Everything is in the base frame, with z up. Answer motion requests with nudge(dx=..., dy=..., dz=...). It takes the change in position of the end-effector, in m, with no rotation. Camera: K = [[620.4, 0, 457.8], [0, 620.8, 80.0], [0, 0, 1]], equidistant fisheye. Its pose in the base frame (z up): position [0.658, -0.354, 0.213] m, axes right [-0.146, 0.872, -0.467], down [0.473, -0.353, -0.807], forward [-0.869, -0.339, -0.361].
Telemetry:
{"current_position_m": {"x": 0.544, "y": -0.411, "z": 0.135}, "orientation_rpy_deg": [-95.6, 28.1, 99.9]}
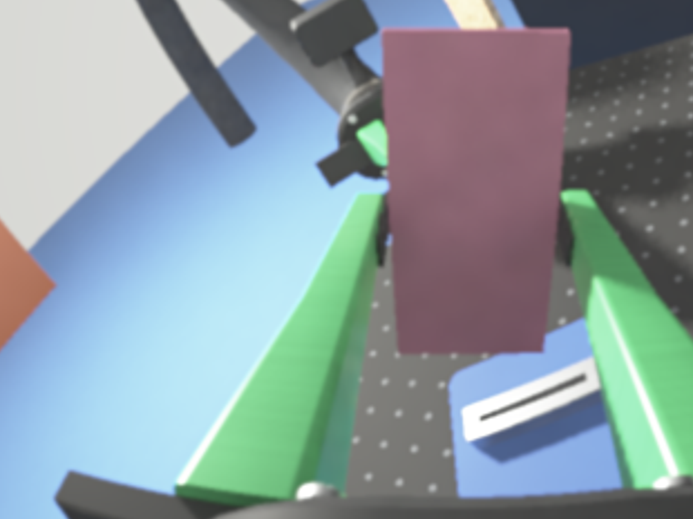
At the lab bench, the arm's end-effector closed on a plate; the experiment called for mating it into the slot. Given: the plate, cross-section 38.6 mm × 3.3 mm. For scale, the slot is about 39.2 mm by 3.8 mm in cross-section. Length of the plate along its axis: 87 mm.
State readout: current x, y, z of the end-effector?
{"x": 0.544, "y": -0.411, "z": 0.135}
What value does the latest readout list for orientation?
[-95.6, 28.1, 99.9]
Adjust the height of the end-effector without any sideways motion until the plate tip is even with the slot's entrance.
nudge(dx=0.000, dy=0.000, dz=-0.045)
